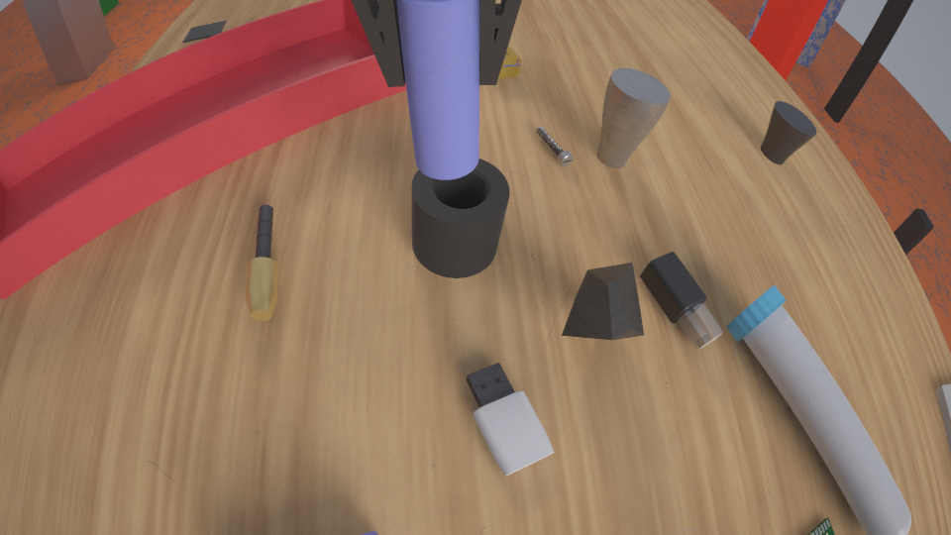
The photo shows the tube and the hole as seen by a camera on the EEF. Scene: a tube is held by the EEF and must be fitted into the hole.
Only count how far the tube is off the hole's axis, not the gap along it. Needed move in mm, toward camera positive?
-16 mm
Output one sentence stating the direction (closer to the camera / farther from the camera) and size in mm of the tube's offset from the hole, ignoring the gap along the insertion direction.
The tube is 16 mm closer to the camera.
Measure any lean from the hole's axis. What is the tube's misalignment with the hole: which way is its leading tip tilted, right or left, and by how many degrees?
Right, 6 degrees
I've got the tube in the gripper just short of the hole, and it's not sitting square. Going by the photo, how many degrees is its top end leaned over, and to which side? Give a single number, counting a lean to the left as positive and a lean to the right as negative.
6°
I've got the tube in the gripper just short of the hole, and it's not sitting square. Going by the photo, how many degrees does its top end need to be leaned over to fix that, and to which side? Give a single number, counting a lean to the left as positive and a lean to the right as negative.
-6°
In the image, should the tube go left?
No
